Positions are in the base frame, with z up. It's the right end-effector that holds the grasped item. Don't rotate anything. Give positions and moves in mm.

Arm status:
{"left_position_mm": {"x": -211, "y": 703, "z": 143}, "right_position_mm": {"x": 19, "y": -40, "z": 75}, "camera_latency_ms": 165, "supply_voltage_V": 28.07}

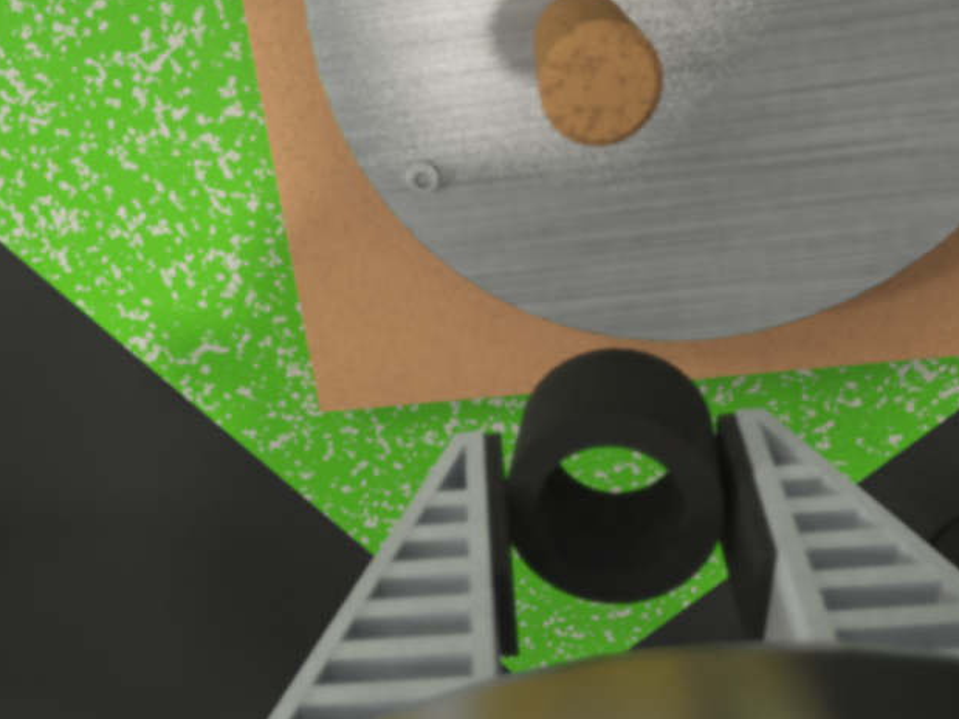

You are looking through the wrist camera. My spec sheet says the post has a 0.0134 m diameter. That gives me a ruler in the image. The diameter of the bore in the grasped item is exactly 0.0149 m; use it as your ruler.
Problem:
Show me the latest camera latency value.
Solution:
165 ms
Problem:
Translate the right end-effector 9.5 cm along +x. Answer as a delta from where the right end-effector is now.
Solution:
{"x": 95, "y": 0, "z": 0}
